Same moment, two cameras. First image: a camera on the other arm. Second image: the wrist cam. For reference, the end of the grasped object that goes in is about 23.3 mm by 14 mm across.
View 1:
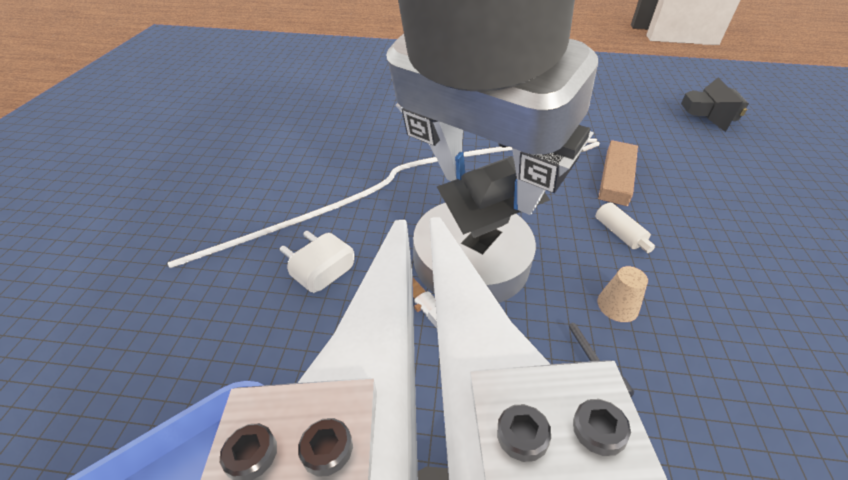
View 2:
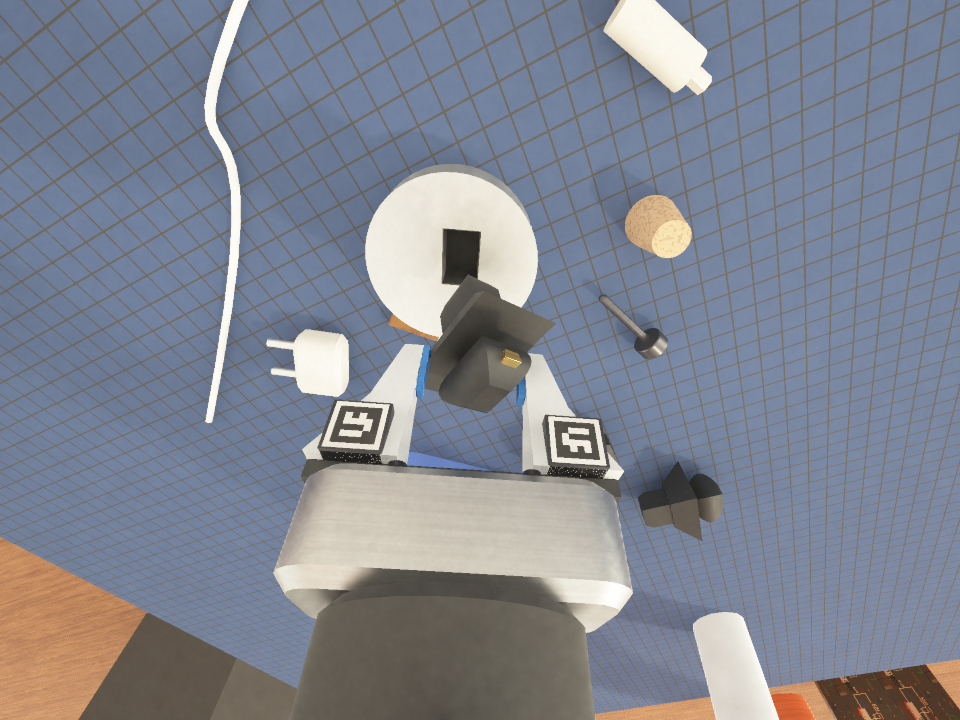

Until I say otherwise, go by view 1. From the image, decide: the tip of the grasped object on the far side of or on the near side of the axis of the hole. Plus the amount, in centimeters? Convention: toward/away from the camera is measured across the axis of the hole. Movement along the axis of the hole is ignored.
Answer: near side, 0.92 cm
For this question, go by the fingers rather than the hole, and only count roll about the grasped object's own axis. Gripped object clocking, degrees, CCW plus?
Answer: -31°
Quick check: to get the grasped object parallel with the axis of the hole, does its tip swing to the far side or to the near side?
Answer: near side
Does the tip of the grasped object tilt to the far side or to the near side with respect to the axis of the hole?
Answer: far side
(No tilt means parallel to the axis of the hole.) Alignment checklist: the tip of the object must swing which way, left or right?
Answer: right
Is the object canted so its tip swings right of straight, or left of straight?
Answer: Left
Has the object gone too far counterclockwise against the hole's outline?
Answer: No
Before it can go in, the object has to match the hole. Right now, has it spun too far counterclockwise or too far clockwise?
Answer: clockwise
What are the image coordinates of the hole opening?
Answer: (481, 237)
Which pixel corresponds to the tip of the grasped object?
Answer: (484, 224)
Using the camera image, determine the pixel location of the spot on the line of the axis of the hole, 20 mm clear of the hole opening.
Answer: (485, 214)
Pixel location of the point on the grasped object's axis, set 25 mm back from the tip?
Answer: (490, 202)
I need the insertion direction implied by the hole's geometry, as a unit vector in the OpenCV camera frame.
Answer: [-0.02, 0.72, 0.69]
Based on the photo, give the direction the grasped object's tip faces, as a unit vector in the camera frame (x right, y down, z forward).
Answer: [-0.02, 0.47, 0.88]
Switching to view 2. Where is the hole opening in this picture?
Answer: (460, 258)
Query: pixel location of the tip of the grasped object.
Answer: (467, 295)
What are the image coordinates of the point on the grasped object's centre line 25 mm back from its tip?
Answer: (475, 337)
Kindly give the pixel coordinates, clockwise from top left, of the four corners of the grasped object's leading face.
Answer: (467, 274), (489, 284), (466, 313), (444, 305)
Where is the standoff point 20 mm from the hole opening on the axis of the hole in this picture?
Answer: (458, 276)
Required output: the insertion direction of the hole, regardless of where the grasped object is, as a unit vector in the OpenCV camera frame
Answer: [0.00, -0.57, 0.82]
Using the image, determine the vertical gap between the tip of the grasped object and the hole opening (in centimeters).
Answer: 1.97 cm
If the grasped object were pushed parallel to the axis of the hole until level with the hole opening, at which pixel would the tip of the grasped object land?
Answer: (468, 276)
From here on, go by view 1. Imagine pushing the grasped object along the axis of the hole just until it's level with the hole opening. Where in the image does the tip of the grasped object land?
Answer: (480, 247)
